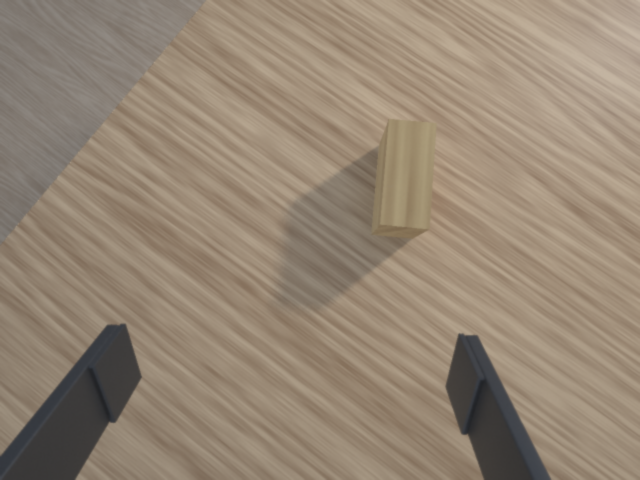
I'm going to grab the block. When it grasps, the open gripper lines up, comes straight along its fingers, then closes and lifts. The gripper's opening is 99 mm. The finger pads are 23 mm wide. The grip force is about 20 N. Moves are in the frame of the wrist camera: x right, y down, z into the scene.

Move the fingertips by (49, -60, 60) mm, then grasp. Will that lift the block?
Yes

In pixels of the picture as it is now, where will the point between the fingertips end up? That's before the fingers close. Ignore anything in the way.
(404, 190)

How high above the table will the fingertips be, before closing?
38 mm

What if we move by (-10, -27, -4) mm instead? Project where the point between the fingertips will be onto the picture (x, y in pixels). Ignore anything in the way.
(258, 269)

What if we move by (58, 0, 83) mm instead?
(410, 307)

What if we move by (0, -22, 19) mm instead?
(295, 279)

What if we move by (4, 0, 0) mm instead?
(303, 355)

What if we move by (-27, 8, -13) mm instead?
(189, 398)

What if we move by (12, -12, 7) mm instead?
(329, 313)

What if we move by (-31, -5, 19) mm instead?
(210, 325)
